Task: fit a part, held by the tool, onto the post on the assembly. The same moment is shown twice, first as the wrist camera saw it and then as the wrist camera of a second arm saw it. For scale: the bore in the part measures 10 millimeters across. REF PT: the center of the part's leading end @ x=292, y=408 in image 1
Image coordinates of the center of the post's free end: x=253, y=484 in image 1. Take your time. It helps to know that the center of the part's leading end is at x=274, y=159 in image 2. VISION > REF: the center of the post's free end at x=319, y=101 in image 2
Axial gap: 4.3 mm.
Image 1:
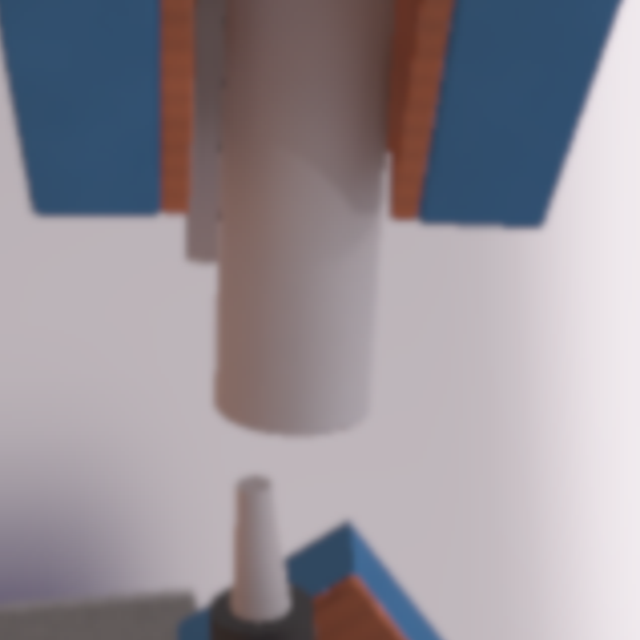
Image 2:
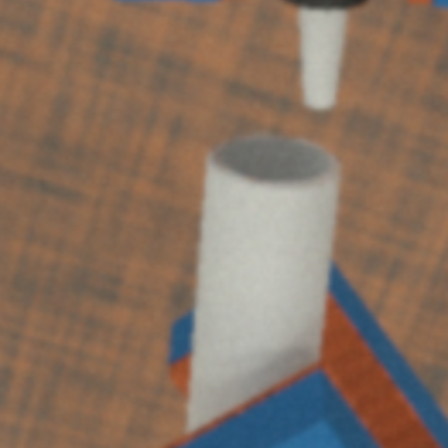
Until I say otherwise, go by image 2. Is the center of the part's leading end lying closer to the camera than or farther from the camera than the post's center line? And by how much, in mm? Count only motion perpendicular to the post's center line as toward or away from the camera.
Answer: 3 mm closer

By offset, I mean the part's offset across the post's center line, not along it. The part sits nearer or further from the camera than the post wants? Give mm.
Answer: Nearer, 3 mm.

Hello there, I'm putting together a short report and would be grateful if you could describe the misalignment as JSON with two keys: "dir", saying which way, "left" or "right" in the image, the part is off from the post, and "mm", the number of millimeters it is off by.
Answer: {"dir": "left", "mm": 4}

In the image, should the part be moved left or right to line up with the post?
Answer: Right

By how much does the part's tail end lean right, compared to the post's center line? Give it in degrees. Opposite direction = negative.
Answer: -4

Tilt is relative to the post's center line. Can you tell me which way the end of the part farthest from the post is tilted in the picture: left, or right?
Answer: Left

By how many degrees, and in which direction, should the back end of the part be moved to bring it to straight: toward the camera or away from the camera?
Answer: 5°, away from the camera

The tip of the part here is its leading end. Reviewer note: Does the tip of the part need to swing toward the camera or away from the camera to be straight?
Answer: The tip needs to swing 5° toward the camera.
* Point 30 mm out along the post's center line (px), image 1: x=233, y=101
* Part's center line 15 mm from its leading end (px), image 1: x=300, y=218
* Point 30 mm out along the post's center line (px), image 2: x=308, y=375
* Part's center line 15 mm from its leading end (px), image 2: x=260, y=305
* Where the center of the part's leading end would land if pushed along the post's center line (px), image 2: x=276, y=116
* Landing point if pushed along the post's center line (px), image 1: x=294, y=458
